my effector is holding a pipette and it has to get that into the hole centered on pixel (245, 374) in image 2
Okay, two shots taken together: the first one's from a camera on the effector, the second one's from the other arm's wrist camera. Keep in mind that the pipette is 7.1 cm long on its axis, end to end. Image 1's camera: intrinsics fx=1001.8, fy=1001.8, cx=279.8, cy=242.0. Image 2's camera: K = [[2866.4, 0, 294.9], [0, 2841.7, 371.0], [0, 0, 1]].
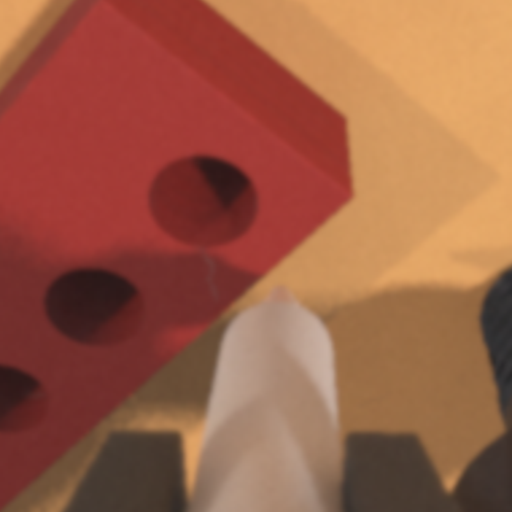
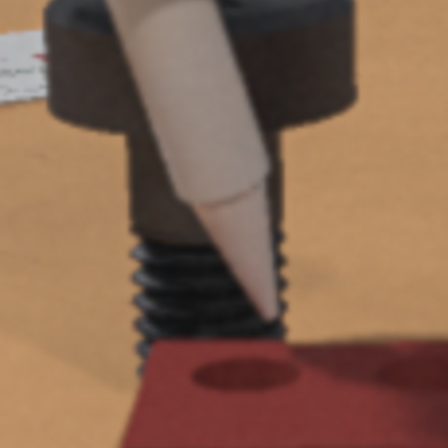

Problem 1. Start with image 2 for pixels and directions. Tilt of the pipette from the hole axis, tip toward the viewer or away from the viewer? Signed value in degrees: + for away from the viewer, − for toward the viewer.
13
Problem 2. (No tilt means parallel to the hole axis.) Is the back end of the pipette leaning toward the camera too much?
Yes
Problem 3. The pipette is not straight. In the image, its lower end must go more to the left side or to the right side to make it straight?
left
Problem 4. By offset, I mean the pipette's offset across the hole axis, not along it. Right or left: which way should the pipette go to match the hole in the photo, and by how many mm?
Left, 2.9 mm
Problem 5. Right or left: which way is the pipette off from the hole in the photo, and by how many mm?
Right, 2.9 mm
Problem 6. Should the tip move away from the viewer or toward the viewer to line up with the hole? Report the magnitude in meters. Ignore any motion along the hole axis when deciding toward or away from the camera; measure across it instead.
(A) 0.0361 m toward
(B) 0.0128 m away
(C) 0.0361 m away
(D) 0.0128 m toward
D
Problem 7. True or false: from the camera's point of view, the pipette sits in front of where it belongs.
False
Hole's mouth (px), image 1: [203, 202]
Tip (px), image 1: [281, 292]
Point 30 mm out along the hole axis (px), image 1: [177, 402]
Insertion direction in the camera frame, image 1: [0.01, -0.58, 0.81]
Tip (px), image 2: [270, 314]
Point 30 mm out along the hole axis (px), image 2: [236, 102]
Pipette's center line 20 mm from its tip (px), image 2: [217, 162]
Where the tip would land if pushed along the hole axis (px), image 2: [271, 337]
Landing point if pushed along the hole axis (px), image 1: [281, 277]
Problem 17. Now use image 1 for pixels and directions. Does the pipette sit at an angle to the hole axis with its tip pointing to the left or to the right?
Right
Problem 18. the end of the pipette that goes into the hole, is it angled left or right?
right
